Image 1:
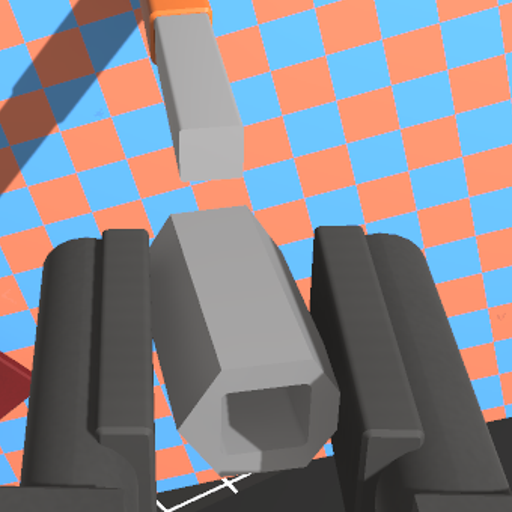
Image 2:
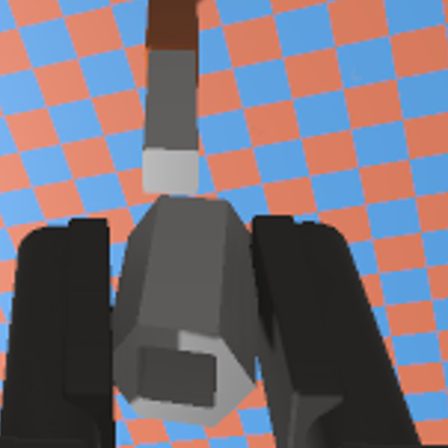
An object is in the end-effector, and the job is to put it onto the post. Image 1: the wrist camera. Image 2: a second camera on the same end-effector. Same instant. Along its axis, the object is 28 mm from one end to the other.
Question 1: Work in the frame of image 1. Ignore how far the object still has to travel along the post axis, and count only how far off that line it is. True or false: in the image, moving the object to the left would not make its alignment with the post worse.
False
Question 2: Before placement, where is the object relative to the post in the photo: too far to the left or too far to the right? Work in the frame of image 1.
It's too far to the left.
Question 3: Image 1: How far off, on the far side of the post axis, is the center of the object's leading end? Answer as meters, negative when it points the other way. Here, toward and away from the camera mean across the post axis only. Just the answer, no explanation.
+0.0015
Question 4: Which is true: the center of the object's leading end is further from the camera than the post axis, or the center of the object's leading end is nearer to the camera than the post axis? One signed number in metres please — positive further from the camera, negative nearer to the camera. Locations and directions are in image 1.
+0.0015
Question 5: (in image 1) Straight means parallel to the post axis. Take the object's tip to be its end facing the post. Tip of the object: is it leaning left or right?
Left.
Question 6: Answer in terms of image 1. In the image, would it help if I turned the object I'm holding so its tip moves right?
Yes
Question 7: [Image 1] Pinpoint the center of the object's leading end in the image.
(207, 259)
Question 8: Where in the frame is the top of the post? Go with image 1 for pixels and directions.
(211, 154)
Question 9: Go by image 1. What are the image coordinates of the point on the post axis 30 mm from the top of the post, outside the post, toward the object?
(246, 289)
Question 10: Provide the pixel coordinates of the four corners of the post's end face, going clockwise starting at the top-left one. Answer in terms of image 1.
(178, 129), (244, 125), (243, 178), (179, 182)
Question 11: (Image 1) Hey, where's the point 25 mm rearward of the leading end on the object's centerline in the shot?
(258, 401)
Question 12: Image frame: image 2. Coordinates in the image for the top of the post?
(170, 172)
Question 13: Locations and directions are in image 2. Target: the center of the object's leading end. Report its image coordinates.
(192, 240)
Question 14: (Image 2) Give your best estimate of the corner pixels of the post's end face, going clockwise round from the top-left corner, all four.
(142, 149), (198, 150), (197, 194), (143, 193)
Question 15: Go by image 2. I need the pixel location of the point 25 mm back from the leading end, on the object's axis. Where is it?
(178, 361)
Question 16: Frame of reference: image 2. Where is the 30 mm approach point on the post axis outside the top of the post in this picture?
(169, 289)
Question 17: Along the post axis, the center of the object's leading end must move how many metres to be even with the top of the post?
0.0211 m
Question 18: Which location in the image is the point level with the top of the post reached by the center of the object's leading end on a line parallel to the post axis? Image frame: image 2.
(191, 162)
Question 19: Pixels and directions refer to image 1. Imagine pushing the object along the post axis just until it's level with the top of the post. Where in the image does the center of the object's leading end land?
(187, 168)
